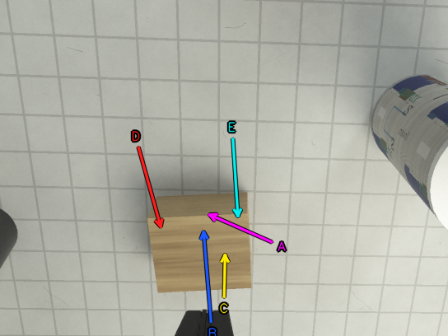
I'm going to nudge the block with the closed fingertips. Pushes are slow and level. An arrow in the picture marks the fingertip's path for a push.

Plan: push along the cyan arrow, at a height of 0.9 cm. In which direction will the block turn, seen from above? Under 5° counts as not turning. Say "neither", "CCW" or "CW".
CW

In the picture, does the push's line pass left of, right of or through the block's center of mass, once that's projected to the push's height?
Right of it
